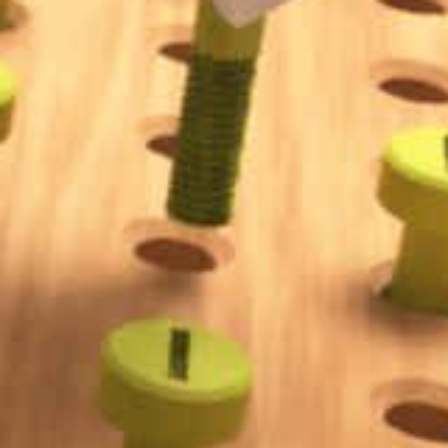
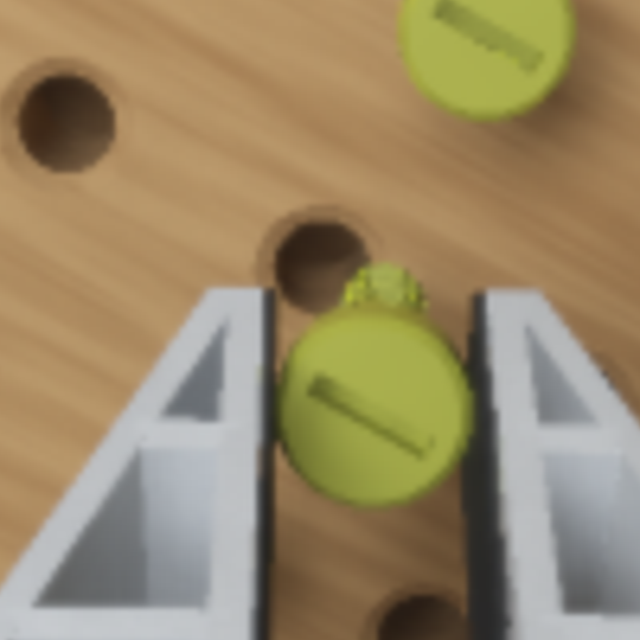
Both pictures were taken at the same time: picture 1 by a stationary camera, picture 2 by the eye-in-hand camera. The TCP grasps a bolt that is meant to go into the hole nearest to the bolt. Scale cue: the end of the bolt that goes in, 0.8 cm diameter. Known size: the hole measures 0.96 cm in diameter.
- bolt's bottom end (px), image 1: [198, 216]
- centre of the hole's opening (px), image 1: [177, 244]
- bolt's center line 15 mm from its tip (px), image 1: [218, 94]
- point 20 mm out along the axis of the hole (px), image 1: [204, 89]
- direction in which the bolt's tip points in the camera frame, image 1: [-0.08, 0.94, 0.33]
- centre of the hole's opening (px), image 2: [322, 272]
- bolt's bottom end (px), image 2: [384, 304]
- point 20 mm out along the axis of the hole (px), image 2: [323, 320]
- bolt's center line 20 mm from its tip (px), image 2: [378, 352]
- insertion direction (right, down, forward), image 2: [0.02, -0.29, 0.96]
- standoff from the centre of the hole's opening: 6.9 mm
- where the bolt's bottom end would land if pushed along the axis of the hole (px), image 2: [382, 288]
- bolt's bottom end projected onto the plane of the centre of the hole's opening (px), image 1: [188, 269]

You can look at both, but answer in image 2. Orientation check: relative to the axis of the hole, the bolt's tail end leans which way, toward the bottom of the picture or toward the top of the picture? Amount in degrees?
up, 1°

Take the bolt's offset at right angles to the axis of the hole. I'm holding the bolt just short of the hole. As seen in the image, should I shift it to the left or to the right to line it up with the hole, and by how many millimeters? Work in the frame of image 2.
To the left, 5.8 mm

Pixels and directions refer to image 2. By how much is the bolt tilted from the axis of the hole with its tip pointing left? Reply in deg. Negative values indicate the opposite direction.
-3

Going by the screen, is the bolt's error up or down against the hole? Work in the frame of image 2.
The error is down on the screen.

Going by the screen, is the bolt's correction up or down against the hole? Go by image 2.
The correction is up on the screen.

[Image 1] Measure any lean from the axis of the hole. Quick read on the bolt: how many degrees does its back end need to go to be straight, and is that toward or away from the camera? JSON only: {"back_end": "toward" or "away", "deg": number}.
{"back_end": "toward", "deg": 3}

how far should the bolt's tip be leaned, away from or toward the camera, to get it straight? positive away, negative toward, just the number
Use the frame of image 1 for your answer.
+3°
